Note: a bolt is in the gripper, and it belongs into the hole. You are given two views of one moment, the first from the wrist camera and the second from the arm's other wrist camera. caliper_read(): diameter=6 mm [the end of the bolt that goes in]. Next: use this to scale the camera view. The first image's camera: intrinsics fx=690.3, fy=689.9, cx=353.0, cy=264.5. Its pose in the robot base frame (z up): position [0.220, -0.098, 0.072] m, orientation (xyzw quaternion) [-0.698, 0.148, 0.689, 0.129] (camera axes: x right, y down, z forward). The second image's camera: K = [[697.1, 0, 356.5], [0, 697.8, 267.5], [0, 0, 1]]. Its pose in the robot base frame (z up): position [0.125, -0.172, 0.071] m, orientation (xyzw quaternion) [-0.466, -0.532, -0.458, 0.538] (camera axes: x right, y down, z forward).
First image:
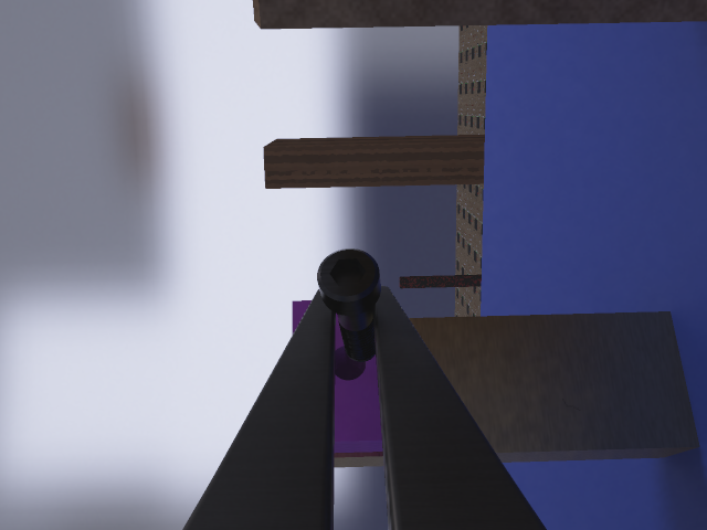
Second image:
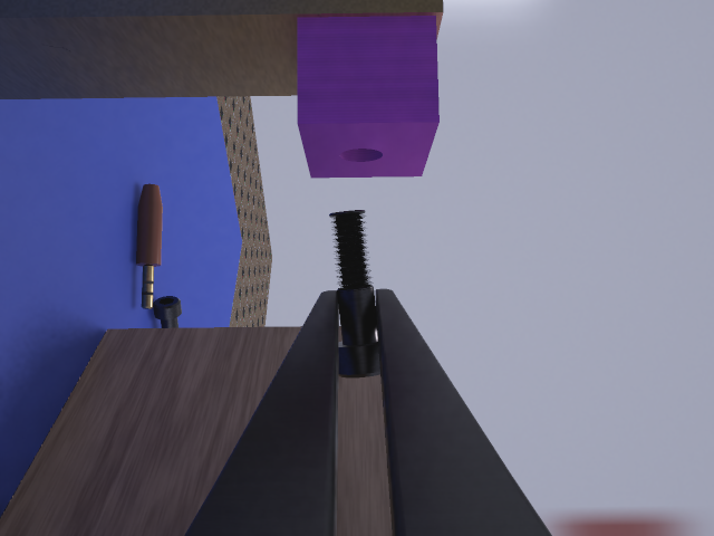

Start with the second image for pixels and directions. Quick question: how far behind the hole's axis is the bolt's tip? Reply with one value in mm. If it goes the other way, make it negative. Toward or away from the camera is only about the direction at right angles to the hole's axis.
0
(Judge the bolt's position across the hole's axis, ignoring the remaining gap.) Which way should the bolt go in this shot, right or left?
It should go right.
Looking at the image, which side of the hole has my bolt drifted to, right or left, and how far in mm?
Left, 2 mm
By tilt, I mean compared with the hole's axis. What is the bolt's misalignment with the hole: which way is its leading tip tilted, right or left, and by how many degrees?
Left, 5 degrees
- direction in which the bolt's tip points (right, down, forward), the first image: [0.09, 0.54, 0.84]
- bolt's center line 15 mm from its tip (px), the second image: (357, 306)
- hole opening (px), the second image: (361, 155)
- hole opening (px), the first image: (348, 362)
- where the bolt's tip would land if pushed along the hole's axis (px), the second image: (346, 156)
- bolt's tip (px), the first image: (361, 347)
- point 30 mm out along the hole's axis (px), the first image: (348, 311)
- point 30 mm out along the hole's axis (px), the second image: (364, 346)
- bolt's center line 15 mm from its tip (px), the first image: (354, 306)
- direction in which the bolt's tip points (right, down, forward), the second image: [-0.10, -0.99, -0.03]
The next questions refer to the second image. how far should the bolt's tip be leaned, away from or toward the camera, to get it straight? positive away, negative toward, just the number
+10°
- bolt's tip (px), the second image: (347, 211)
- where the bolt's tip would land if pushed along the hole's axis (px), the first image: (360, 360)
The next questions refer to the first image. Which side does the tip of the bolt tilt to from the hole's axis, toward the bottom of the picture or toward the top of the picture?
down
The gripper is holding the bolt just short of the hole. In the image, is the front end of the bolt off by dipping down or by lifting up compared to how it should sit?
down
